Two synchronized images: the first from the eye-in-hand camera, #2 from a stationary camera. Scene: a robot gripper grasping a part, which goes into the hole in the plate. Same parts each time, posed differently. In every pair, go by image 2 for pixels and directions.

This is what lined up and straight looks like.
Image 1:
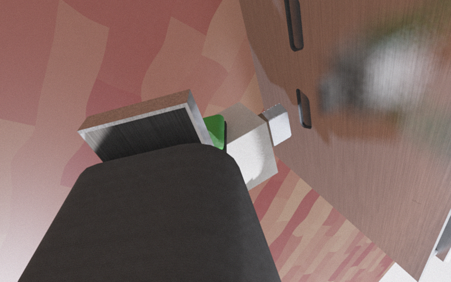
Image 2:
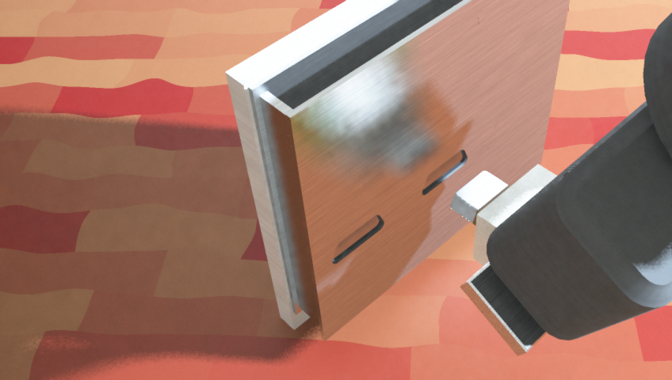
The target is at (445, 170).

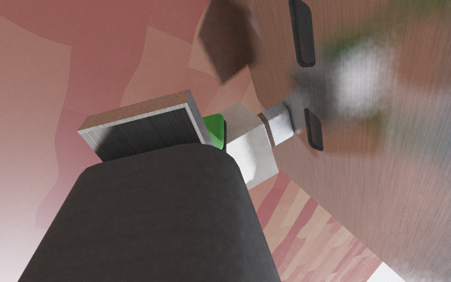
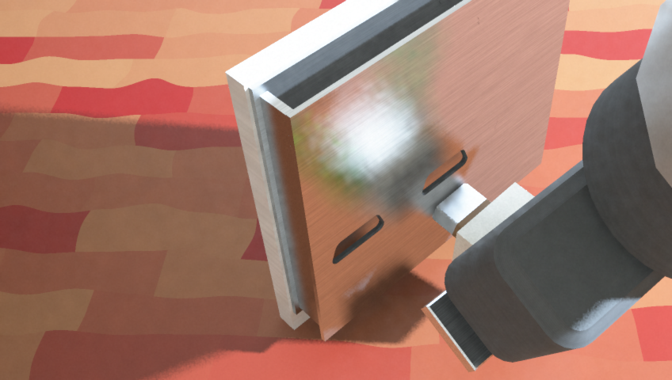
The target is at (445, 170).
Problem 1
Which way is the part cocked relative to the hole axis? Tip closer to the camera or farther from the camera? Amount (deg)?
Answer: closer, 5.3°

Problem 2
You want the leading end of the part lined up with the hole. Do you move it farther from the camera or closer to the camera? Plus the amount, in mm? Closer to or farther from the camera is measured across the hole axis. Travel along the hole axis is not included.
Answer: closer, 17 mm

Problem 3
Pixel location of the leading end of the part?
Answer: (450, 198)

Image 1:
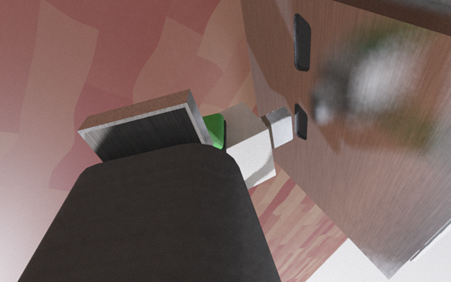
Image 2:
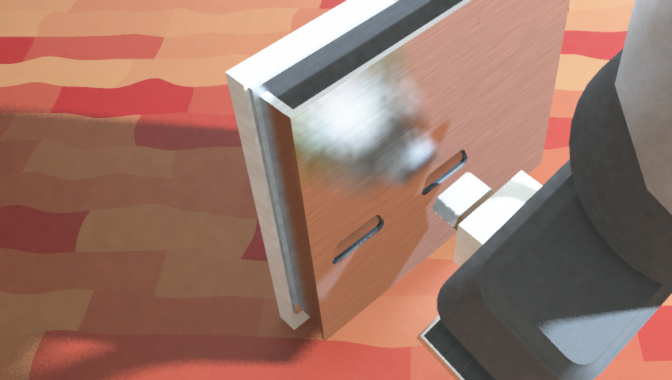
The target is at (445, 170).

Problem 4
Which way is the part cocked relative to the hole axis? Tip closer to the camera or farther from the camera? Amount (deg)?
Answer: closer, 4.5°

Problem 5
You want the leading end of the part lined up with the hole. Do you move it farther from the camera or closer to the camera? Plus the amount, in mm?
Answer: farther, 4 mm

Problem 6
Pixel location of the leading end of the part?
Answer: (451, 189)

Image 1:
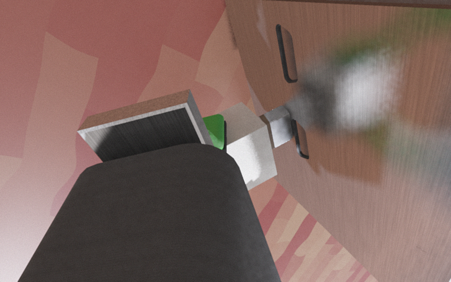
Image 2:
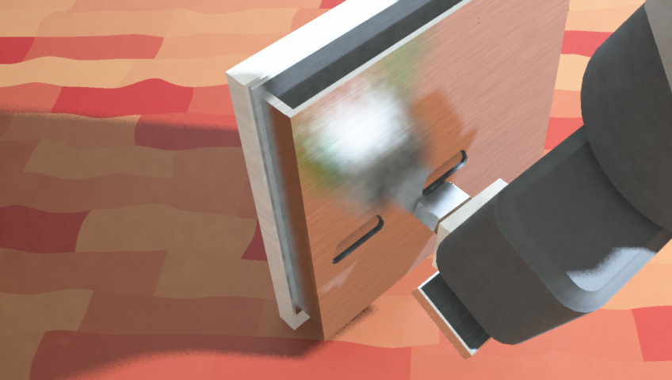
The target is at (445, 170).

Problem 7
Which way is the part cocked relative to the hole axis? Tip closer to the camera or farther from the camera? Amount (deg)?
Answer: closer, 2.6°

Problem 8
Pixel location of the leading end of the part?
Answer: (432, 196)

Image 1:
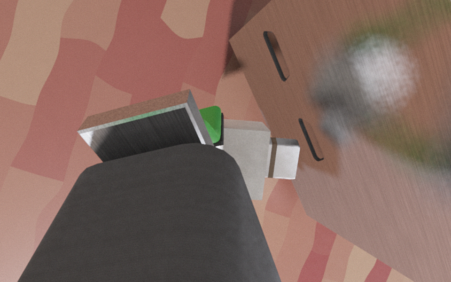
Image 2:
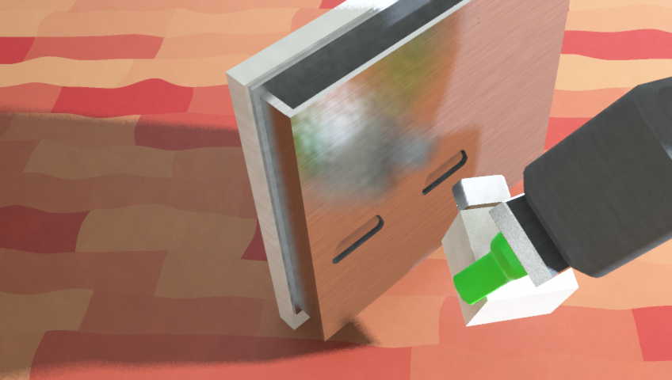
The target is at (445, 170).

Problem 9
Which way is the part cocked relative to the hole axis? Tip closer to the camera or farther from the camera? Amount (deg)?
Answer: farther, 5.9°

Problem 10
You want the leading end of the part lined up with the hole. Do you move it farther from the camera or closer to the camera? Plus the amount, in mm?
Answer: closer, 3 mm

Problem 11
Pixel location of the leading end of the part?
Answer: (479, 180)
